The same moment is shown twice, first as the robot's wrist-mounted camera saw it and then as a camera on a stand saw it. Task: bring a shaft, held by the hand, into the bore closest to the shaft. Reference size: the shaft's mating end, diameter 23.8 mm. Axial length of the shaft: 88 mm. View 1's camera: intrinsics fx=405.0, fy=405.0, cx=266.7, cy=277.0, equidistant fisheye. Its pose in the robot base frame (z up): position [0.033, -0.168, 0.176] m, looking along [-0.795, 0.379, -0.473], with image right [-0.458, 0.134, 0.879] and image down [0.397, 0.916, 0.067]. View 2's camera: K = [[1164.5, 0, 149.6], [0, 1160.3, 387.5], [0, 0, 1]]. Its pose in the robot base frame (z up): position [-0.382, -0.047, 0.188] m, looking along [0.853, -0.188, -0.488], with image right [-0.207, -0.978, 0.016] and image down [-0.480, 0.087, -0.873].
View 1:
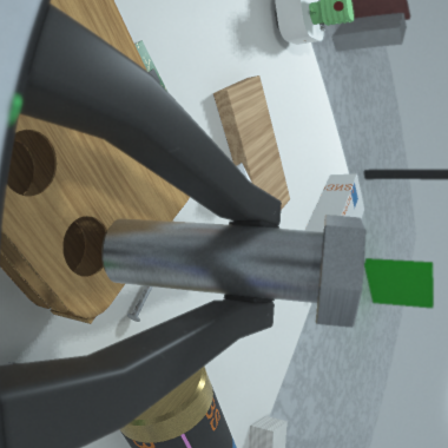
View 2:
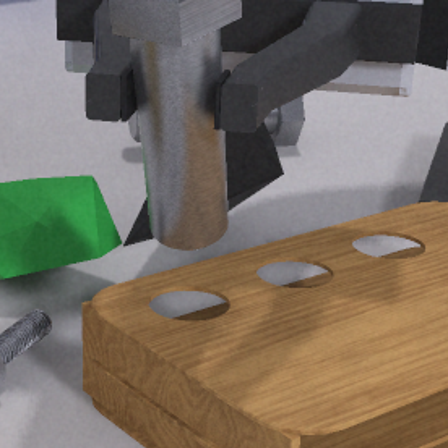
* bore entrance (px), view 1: (87,246)
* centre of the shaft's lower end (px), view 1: (114,250)
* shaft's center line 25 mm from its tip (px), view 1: (176,255)
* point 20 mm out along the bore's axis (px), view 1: (117,247)
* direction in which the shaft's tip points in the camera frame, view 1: [-0.99, -0.09, 0.13]
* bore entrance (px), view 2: (189,303)
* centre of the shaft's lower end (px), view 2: (189,228)
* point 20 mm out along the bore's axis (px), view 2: (191,243)
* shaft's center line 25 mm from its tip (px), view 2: (184,163)
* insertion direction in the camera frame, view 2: [-0.02, 0.87, 0.49]
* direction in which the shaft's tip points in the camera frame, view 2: [0.08, 0.65, 0.76]
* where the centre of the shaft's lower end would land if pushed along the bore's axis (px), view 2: (187,297)
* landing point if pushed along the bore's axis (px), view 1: (79,249)
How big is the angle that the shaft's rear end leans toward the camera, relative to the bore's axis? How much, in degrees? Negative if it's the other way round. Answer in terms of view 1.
-21
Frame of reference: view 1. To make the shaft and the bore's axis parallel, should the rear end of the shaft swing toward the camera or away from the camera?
toward
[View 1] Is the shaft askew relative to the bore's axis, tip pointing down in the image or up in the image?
up
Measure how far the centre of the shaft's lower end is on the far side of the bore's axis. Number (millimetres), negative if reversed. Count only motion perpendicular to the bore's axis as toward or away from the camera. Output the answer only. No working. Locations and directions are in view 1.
-4.1
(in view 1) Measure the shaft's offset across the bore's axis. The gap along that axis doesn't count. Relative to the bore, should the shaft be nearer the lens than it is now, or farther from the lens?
Farther
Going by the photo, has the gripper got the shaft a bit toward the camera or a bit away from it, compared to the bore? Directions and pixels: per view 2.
A bit away from the camera, 4.2 mm.
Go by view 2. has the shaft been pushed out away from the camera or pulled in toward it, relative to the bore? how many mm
pushed out away from the camera, 4.2 mm
